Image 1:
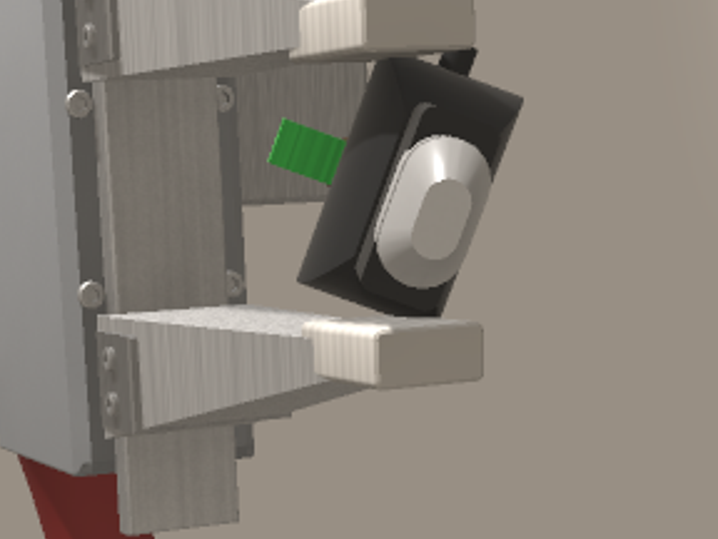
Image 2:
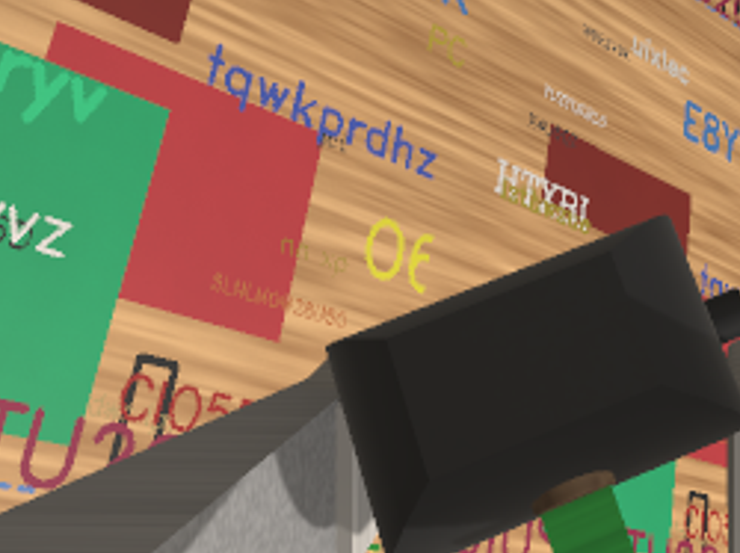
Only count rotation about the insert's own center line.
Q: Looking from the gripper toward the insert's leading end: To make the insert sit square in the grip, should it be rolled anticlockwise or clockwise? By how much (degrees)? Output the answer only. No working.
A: clockwise, 23 degrees

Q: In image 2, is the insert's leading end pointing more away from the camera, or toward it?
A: away

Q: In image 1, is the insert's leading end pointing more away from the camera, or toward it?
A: toward
